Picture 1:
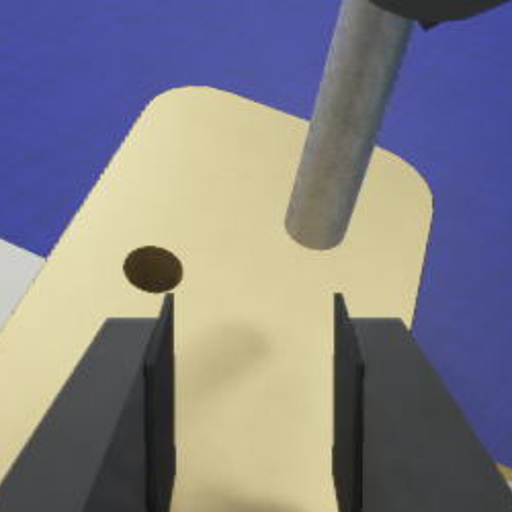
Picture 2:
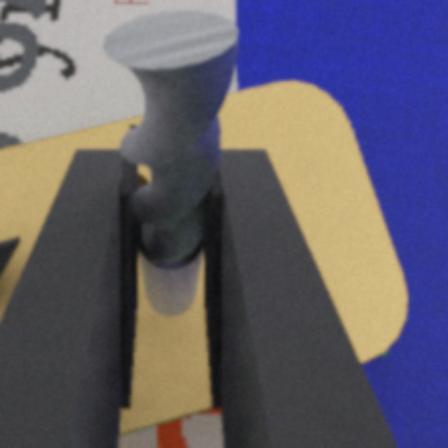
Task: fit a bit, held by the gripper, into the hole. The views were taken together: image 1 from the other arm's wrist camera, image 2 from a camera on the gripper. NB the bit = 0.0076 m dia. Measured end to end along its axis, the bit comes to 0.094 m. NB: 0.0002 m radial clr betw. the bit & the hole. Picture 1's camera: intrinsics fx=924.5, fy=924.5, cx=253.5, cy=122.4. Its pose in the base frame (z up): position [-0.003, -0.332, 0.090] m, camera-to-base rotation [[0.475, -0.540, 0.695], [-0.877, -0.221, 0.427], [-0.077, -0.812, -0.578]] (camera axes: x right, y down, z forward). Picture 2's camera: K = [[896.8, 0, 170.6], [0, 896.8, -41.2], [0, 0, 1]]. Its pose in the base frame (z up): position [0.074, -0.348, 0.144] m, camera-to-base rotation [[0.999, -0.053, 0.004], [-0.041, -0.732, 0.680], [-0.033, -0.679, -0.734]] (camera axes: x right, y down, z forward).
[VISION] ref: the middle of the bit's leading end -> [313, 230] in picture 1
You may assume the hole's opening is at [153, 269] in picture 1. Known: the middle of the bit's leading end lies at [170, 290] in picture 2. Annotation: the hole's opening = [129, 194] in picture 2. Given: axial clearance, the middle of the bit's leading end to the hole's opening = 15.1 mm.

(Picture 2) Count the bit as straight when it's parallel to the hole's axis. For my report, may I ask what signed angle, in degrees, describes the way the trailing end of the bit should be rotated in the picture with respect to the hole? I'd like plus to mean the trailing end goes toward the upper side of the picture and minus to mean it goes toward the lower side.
-3°
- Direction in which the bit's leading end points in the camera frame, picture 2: [0.00, 0.47, 0.88]
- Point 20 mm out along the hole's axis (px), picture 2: [130, 168]
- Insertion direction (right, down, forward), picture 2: [-0.05, 0.43, 0.90]
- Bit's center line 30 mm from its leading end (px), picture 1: [373, 30]
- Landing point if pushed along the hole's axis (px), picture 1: [283, 307]
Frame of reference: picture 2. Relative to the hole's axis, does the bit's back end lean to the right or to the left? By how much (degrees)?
Left, 3°
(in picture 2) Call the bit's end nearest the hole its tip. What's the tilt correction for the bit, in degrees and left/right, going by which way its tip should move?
3° left
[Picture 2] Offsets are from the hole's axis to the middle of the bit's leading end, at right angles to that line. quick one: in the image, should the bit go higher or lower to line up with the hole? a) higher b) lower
a
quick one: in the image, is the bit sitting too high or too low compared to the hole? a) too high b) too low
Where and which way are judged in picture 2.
b
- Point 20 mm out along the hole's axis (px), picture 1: [179, 159]
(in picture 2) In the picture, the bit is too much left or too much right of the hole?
Too much right
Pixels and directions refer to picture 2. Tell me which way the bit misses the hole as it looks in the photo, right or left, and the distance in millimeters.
Right, 6.3 millimeters
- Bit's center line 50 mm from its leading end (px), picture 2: [170, 215]
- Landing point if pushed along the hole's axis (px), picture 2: [166, 299]
